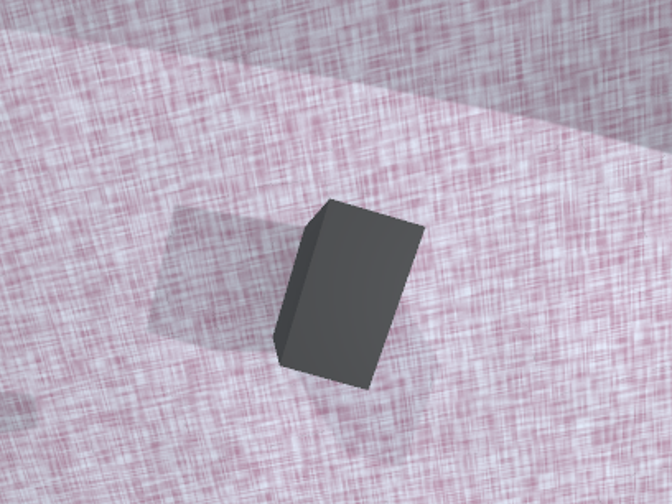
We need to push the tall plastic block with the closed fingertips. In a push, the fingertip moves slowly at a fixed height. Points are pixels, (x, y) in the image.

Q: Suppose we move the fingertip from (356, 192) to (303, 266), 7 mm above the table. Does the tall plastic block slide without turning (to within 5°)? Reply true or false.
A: false
